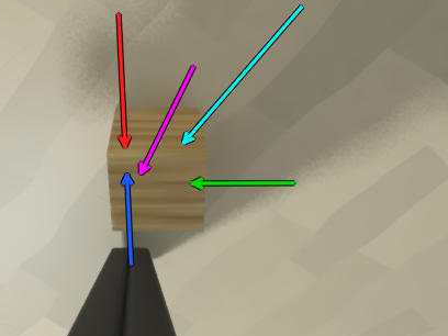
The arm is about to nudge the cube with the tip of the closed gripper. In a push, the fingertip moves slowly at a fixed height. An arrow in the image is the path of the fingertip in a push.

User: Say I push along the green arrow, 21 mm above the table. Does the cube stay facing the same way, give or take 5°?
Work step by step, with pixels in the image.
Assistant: The push goes from [293, 183] to [192, 183].
In the image, it goes mostly left.
The center of mass is at [157, 166]. Projected to the push's height, it's at [157, 182].
The push's line passes through the center of mass.
Pushing left, through the center of mass, slides it with almost no turn.
Answer: Yes
